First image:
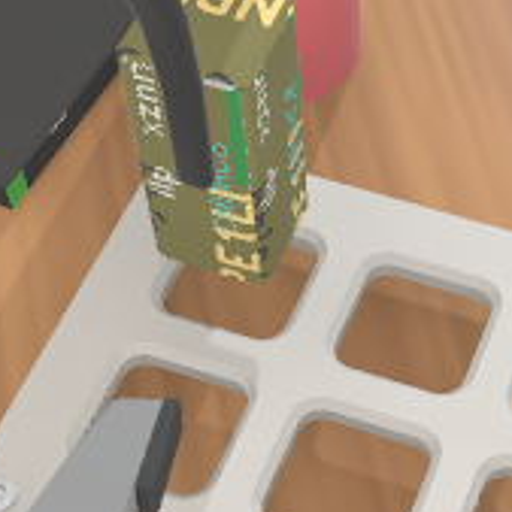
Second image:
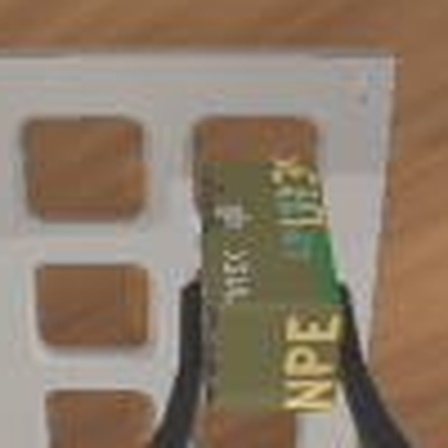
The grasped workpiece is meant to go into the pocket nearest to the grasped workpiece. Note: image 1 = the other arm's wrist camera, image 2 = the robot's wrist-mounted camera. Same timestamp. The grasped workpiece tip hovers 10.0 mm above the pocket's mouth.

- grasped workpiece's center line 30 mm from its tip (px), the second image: (268, 322)
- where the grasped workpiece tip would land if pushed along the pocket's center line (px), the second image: (254, 176)
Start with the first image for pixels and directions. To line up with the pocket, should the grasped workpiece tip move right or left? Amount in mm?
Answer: 0.0 mm
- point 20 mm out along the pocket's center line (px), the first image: (227, 181)
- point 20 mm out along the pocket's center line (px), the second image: (261, 242)
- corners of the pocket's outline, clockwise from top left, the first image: (205, 205), (325, 239), (275, 340), (151, 302)
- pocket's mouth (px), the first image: (239, 270)
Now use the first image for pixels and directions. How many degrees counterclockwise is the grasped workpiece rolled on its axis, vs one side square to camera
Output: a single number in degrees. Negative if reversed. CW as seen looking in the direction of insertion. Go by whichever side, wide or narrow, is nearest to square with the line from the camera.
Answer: -29
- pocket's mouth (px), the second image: (254, 176)
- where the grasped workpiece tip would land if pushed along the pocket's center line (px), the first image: (239, 270)
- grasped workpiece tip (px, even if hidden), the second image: (257, 207)
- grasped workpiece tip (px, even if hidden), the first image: (233, 227)
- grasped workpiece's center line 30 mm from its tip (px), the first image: (212, 75)
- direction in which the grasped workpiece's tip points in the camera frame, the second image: [0.00, -0.57, 0.82]
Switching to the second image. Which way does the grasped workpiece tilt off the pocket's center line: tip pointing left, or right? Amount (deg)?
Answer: 0 degrees
